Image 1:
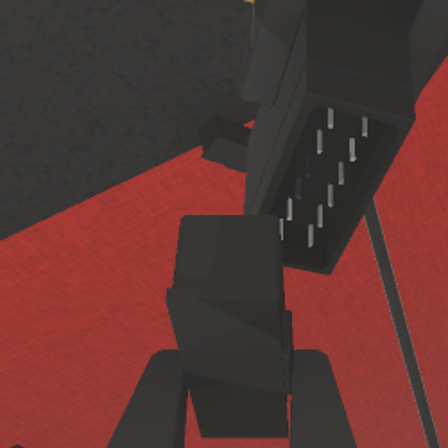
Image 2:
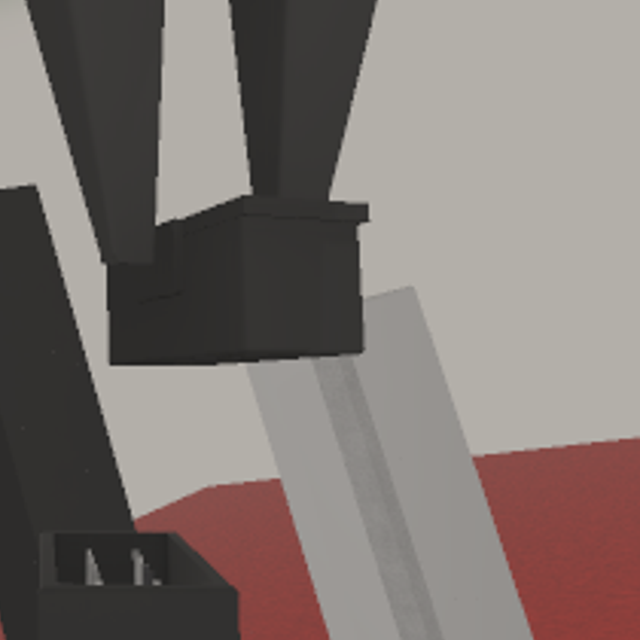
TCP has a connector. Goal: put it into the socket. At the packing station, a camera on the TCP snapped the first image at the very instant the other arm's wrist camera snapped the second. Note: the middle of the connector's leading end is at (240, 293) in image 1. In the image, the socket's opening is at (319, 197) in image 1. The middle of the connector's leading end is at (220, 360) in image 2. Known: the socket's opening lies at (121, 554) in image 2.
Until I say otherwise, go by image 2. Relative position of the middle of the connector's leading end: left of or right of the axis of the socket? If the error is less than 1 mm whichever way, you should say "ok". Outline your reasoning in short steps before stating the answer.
Leading end at (220, 360), socket at (121, 554)
Gap along the axis ≈ 21.9 mm
Pushed straight in, it lands at (226, 550)
Its miss has a component of 105.5 px right
Scale that way ≈ 8.78 px/mm
Offset = 105.5 / 8.78 = 12.0 mm
Answer: Right

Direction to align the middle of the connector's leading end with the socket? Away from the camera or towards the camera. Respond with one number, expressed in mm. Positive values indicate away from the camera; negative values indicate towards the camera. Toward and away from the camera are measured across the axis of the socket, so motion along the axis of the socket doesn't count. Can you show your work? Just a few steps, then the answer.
Image 2: leading end at (220, 360), socket at (121, 554)
Image 1: leading end at (240, 293), socket at (319, 197)
Let g be the gap along the axis, d the offset away from image 2's camera, and s the offset to the right in image 2
s ≈ 12.0 mm
In image 2 it looks 22.3 mm out along the axis: 0.99 g + 0.14 d - 0.01 s = 22.3
In image 1 it looks 15.6 mm out along the axis: 0.73 g + 0.62 d - 0.29 s = 15.6
Solving: g = 21.9 mm, d = 4.9 mm
Answer: -4.9

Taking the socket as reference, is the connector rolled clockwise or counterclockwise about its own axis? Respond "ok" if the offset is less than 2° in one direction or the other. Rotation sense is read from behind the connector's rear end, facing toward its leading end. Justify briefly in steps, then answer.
Across its leading end, its midline runs from (165, 359) to (273, 360)
Matched to the socket, that would run from (160, 360) to (280, 360)
So it's rolled about 18° counterclockwise
Answer: Counterclockwise
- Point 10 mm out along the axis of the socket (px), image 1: (319, 240)
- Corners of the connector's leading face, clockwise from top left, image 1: (179, 213), (279, 213), (288, 357), (209, 357)
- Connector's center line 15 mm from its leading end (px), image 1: (235, 372)
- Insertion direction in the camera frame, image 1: [0.00, -0.84, 0.55]
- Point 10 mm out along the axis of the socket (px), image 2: (120, 463)
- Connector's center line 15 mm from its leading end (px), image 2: (216, 237)
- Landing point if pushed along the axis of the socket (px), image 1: (246, 193)
